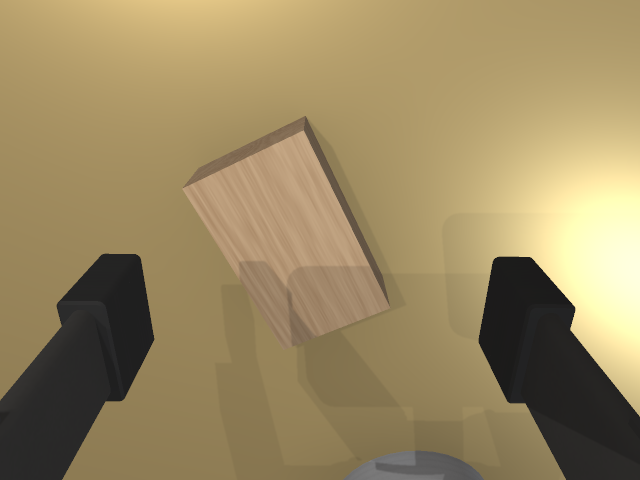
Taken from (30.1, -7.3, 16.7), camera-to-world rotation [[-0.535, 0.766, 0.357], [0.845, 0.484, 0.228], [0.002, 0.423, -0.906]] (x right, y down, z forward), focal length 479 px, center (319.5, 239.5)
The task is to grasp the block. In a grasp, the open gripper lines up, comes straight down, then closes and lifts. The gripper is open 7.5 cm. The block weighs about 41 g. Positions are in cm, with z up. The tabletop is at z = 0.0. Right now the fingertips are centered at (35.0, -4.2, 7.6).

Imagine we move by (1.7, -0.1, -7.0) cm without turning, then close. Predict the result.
It's held firmly, and lifts cleanly.

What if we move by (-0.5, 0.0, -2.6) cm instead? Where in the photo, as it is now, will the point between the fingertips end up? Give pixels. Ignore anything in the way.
(326, 235)

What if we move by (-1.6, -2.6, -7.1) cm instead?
(277, 117)
